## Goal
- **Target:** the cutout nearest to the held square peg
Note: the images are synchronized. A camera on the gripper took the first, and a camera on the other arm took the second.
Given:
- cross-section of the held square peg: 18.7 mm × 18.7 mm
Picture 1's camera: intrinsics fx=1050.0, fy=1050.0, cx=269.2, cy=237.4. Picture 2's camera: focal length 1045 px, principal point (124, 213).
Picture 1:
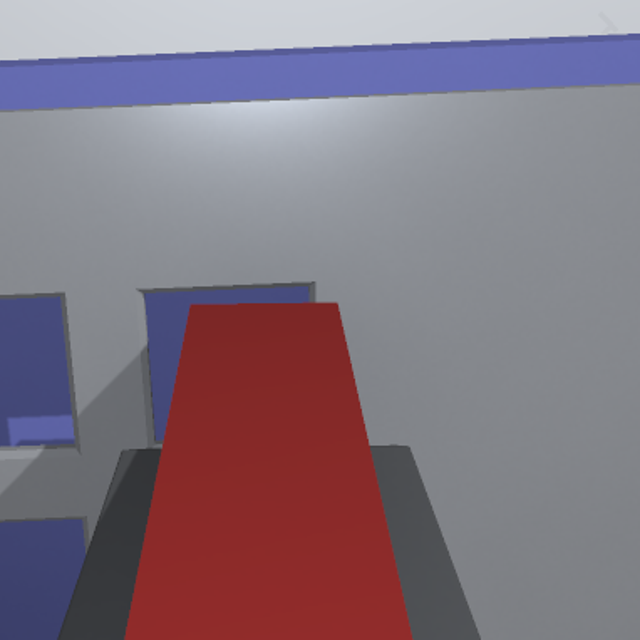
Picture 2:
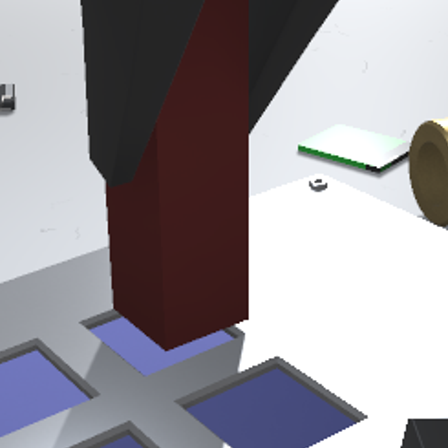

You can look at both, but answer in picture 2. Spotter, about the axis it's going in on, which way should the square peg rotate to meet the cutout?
Counterclockwise
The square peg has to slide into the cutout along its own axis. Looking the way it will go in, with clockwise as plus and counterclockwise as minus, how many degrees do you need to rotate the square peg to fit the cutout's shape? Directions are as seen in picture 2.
-2°
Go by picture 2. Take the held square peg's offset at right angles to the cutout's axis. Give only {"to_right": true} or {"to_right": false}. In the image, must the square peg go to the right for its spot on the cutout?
{"to_right": false}
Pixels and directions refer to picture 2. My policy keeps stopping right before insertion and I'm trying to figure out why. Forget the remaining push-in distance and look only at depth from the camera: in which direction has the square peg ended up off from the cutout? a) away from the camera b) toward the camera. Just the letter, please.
a
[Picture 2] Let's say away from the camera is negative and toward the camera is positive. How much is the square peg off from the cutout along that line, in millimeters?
-2.6 mm
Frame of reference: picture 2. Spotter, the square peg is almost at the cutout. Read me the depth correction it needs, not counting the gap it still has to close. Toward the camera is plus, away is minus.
+2.6 mm
